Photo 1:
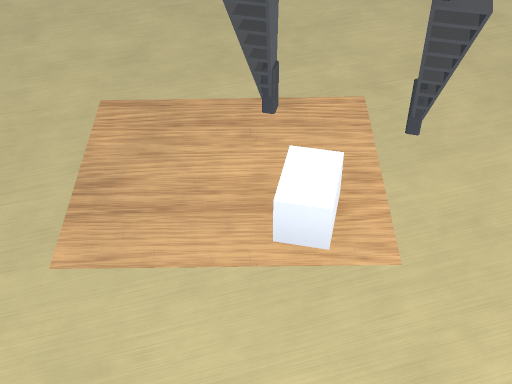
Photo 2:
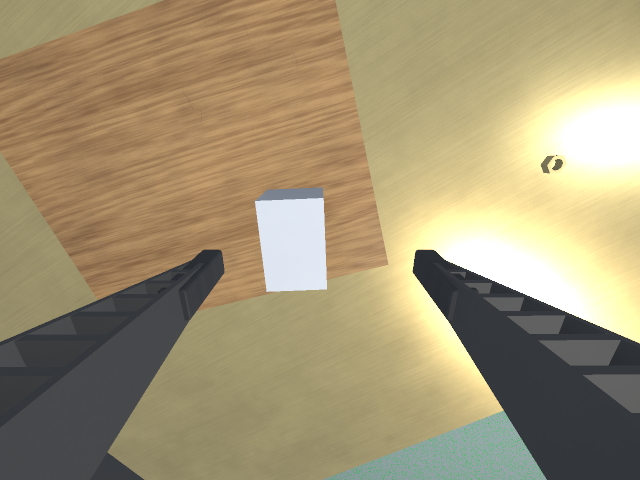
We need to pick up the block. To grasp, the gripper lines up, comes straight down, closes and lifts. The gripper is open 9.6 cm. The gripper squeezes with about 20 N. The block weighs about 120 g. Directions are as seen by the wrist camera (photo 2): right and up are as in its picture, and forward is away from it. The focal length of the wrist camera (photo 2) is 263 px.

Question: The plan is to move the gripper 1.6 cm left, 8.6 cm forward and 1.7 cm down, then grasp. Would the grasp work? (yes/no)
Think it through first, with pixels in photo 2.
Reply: Open fingertips: (242, 273) and (357, 273)
Their height above the table: 1.9 cm
Way in: clear.
The fingers overlap it by 2.5 cm from their tips.
Width at the pads: 4.4 cm
Once gripped, the pads press on it head-on.
Weight: about 120 g
Center of mass: (295, 237), 3.3 cm horizontally from the middle of where it's gripped
The pads can hold that.
Answer: yes
